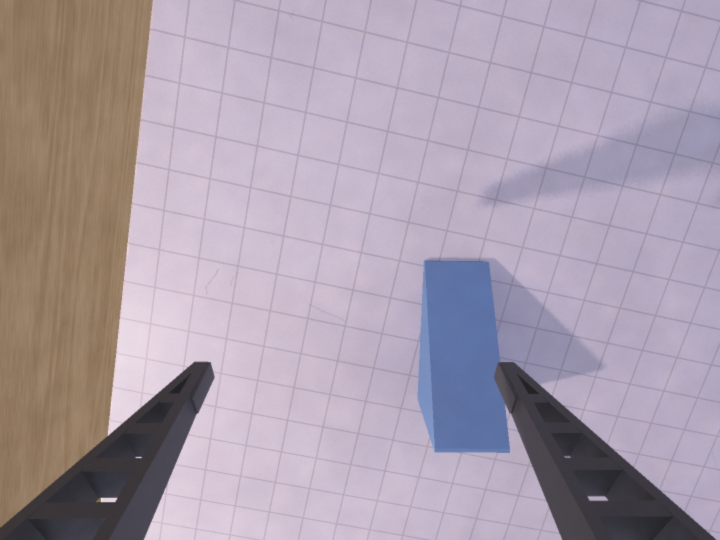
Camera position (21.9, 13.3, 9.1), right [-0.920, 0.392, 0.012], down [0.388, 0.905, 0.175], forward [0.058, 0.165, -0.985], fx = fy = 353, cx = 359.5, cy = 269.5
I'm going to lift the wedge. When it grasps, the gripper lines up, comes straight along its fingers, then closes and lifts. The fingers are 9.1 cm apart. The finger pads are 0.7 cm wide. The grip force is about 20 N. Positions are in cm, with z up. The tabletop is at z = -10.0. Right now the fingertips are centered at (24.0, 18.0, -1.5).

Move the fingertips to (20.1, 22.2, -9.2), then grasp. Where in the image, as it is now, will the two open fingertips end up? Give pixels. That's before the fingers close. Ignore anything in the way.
(367, 345) and (532, 346)

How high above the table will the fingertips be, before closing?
0.8 cm

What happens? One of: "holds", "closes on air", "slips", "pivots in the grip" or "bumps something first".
holds

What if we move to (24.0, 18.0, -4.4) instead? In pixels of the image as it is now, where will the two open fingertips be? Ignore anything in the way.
(241, 336) and (467, 337)

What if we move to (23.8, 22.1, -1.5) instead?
(273, 471) and (539, 470)

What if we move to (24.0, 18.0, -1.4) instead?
(211, 370) and (496, 370)

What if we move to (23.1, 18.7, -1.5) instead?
(246, 378) and (527, 379)
